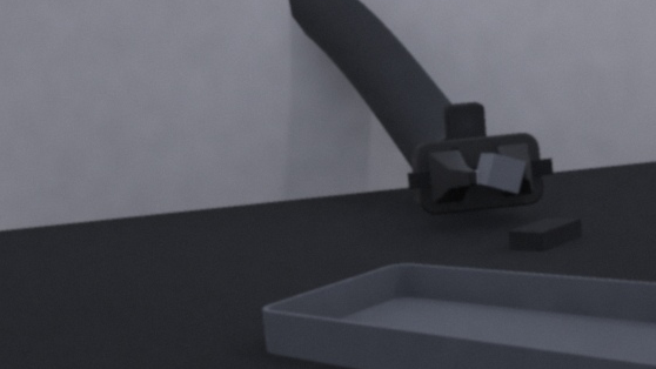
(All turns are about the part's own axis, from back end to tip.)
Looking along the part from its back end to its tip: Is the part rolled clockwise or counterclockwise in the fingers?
Counterclockwise
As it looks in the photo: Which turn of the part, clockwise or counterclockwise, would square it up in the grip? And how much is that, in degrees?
Counterclockwise, 20.4°
